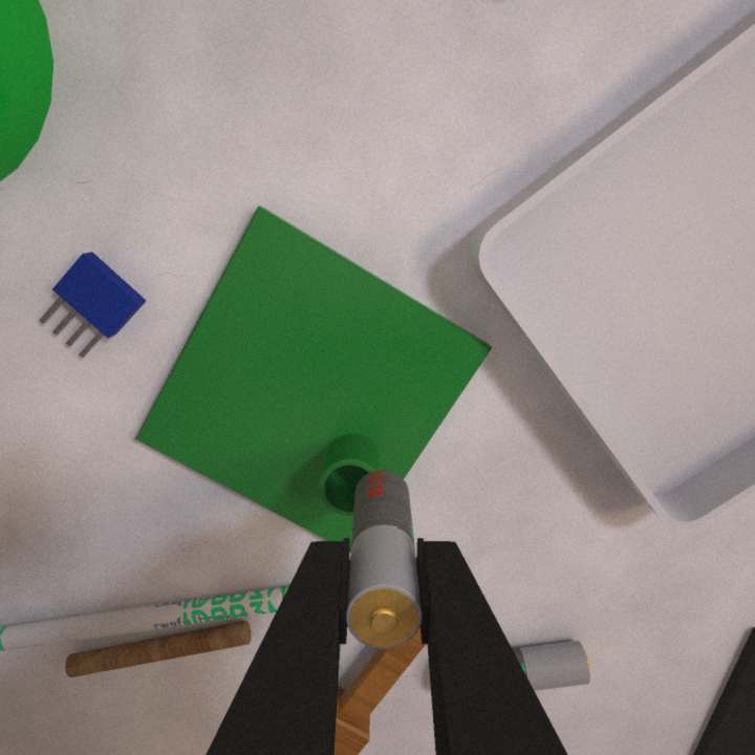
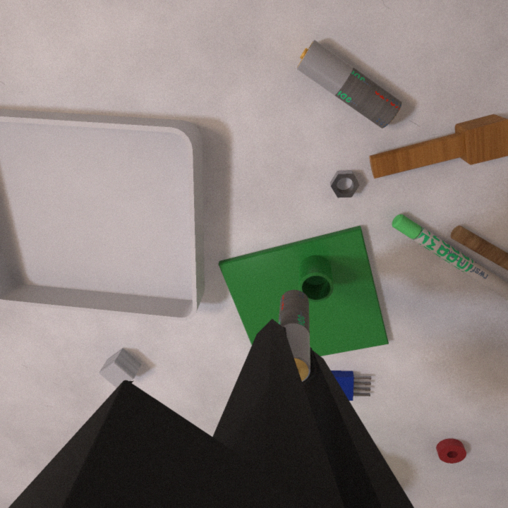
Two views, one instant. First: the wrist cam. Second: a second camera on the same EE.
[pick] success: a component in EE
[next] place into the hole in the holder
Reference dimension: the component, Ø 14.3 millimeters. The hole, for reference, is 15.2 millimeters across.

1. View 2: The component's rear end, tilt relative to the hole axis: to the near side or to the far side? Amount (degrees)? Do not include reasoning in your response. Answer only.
0 degrees
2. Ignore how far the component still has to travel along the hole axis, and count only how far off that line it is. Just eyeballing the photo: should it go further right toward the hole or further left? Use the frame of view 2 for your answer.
It should go further right.
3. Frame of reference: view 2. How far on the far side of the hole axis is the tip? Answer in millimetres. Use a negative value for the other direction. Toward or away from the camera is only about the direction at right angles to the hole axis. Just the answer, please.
-1.7
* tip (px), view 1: (382, 493)
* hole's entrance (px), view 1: (350, 488)
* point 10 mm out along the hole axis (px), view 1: (348, 505)
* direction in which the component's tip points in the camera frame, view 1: [0.00, -0.28, 0.96]
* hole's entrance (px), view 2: (316, 288)
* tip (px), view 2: (294, 301)
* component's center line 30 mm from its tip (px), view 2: (293, 338)
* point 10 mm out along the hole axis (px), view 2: (316, 298)
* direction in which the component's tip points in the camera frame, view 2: [0.11, -0.44, 0.89]
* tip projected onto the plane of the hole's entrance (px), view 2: (295, 285)
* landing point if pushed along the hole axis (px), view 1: (381, 468)
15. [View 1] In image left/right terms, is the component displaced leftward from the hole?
No
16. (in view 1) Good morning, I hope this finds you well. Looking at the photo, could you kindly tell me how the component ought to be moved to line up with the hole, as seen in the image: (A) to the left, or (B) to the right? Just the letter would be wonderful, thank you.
A
